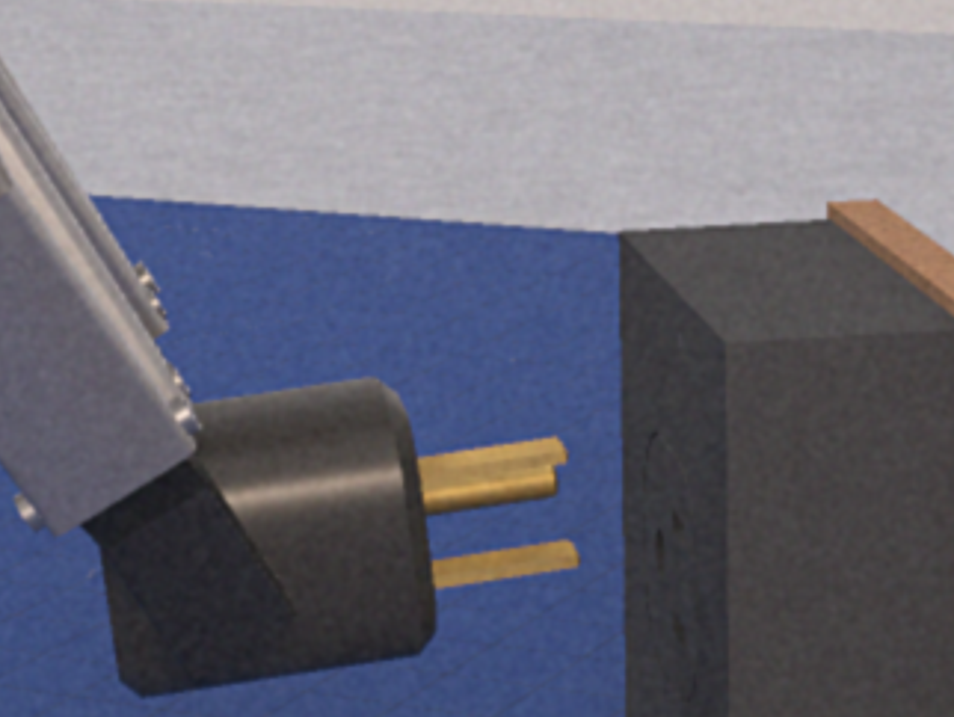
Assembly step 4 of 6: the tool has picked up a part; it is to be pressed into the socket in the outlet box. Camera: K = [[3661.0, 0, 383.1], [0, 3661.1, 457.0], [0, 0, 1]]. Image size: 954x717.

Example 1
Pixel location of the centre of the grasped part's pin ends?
(563, 490)
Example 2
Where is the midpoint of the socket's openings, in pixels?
(670, 566)
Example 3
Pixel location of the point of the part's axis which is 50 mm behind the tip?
(145, 553)
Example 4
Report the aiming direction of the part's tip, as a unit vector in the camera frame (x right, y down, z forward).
[0.99, -0.15, 0.08]
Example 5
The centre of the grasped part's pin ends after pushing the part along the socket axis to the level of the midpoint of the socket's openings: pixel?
(669, 483)
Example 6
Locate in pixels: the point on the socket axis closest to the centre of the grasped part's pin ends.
(564, 573)
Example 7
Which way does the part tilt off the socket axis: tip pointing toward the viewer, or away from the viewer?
Toward
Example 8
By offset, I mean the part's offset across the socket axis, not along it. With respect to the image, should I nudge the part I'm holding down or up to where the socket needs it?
down
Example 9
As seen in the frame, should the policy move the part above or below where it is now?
Below
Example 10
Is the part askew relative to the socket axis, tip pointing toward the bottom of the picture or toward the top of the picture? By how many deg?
Up, 5°
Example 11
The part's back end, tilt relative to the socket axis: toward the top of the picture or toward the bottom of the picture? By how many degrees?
Down, 5°
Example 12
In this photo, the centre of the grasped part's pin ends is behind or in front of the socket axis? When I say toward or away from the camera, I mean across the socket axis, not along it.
In front
